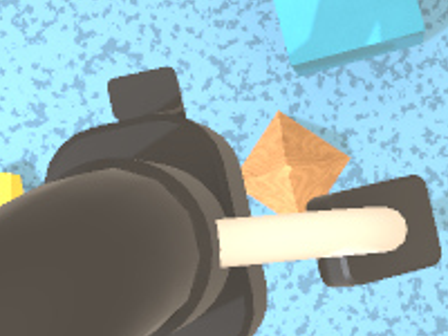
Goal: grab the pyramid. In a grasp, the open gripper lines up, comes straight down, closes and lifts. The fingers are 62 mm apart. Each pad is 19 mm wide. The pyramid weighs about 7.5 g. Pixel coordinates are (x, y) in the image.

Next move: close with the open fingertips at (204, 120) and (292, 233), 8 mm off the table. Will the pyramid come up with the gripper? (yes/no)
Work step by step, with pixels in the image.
Way in: clear.
The fingers overlap it by 10 mm from their tips.
They meet a corner or a slope.
That's too steep for friction to hold.
Answer: no
